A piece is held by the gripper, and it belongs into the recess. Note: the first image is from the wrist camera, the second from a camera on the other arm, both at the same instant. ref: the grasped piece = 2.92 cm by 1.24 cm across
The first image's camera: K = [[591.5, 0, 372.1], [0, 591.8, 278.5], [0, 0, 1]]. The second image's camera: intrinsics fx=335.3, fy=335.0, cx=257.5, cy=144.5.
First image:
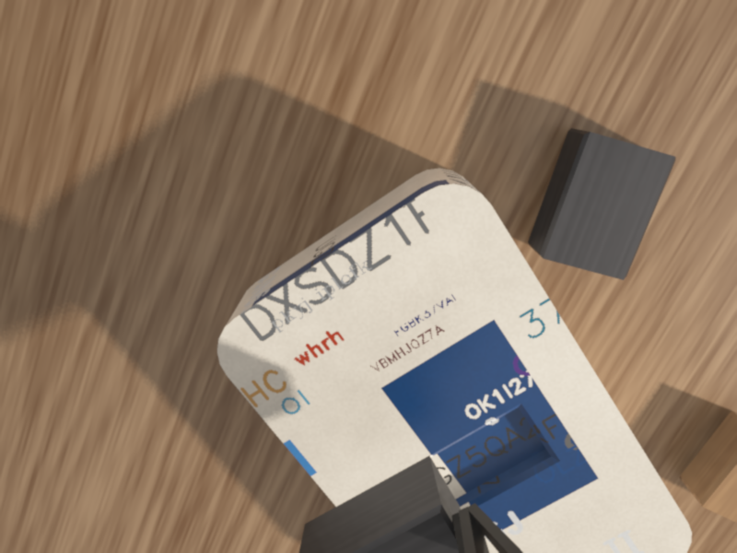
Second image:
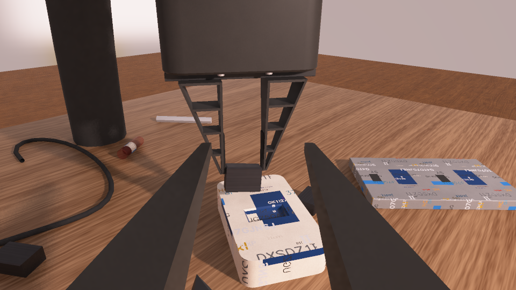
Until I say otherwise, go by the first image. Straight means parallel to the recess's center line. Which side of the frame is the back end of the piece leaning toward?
Right
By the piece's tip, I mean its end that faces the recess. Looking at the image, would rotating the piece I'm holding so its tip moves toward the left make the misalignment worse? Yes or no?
Yes
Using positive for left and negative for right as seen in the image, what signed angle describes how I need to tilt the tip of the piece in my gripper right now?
-2°
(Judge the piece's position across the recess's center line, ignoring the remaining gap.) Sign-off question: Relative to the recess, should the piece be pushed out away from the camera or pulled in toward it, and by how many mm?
Out away from the camera, 5.4 mm
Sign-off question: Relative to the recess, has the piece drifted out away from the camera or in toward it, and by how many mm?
In toward the camera, 5.4 mm
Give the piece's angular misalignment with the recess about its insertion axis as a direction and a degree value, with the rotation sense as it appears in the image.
clockwise 4 deg
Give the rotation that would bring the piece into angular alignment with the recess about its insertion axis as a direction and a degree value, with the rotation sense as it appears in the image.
anticlockwise 4 deg
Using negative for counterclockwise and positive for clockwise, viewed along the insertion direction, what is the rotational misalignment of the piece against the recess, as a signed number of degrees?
+4°
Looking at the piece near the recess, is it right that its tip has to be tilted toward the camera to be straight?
Yes
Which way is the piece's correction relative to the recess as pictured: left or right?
Right
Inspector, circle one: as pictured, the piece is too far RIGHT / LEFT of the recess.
Left
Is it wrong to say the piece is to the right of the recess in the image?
Yes
